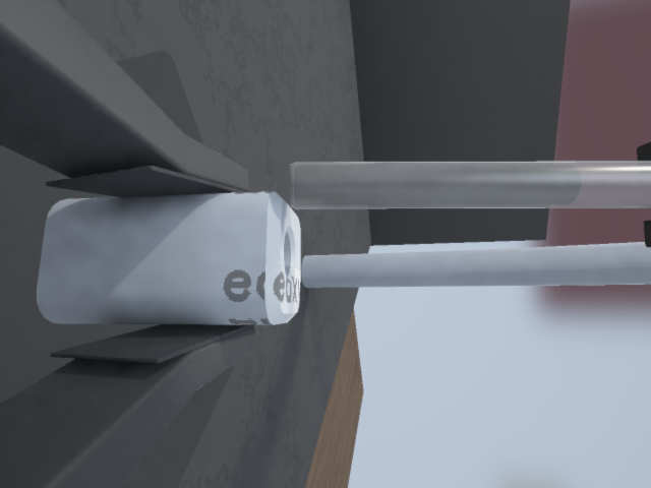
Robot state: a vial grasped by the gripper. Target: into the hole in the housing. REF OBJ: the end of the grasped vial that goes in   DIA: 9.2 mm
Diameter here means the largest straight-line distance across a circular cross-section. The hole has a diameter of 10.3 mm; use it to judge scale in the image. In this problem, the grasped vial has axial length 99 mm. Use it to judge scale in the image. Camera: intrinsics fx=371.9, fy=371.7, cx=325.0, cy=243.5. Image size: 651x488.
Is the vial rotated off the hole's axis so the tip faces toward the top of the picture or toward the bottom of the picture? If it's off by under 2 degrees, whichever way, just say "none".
none

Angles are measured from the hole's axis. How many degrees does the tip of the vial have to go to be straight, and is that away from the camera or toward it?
7°, away from the camera

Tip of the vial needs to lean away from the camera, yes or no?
Yes

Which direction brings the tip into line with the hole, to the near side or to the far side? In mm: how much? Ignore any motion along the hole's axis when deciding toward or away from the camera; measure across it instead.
4.3 mm to the far side

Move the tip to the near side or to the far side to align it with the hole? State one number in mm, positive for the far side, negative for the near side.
4.3

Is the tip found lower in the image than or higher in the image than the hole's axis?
Higher

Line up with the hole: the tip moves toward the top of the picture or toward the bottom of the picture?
Down

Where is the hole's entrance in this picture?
[290, 254]

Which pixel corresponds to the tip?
[291, 185]

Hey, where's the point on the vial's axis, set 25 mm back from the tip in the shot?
[417, 185]

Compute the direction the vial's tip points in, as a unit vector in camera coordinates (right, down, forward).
[-1.00, 0.00, -0.01]

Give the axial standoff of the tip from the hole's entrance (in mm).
1.6

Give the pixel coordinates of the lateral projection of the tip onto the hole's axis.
[297, 254]

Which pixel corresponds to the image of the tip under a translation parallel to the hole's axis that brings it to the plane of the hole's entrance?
[283, 186]
